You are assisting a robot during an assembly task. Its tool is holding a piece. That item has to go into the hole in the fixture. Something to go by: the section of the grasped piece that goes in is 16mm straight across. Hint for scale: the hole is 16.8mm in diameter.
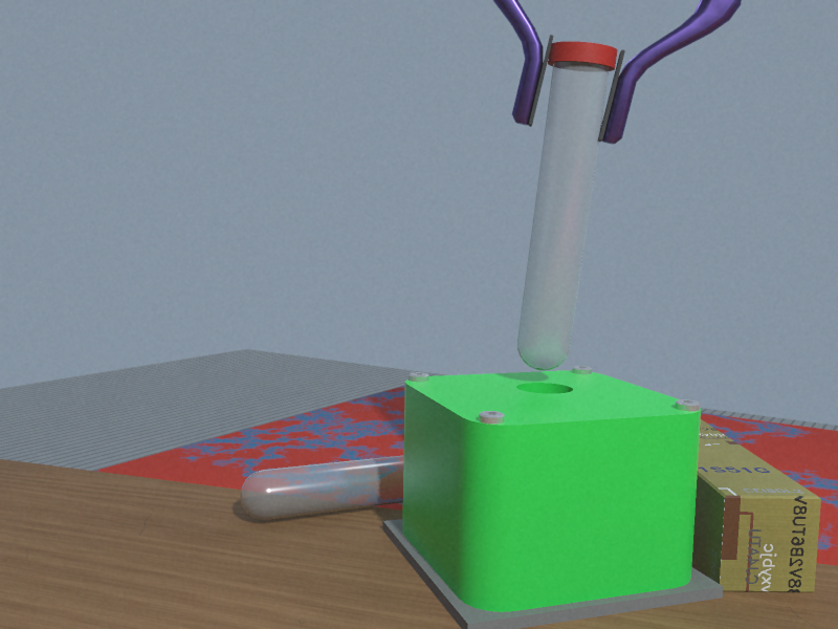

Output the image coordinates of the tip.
x=540, y=369
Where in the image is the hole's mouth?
x=544, y=388
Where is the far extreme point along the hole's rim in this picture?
x=544, y=382
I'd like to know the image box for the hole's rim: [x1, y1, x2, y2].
[516, 382, 573, 393]
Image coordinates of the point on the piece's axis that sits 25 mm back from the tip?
x=550, y=288
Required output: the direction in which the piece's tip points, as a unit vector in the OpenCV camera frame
[-0.11, 0.98, 0.17]
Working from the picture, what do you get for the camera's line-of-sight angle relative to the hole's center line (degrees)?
79.2
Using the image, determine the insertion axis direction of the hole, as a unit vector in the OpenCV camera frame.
[-0.02, 0.99, 0.11]
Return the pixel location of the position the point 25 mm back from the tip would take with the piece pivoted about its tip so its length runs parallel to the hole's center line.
x=542, y=287
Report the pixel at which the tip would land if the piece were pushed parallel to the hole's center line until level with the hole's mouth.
x=539, y=383
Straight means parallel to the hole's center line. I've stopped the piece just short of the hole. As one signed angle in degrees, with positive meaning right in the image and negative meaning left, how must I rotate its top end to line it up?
-5.5°
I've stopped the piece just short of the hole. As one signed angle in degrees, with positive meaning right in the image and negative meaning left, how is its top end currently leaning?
5.5°
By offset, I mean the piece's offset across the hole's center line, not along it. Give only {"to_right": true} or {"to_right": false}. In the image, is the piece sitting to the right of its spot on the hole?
{"to_right": false}
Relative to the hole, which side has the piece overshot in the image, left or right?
Left
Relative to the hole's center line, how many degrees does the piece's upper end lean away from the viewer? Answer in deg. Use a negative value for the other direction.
-2.5
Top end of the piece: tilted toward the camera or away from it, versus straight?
Toward
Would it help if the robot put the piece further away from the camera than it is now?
No
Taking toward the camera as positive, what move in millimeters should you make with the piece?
7 mm
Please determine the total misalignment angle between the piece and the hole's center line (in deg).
6.1
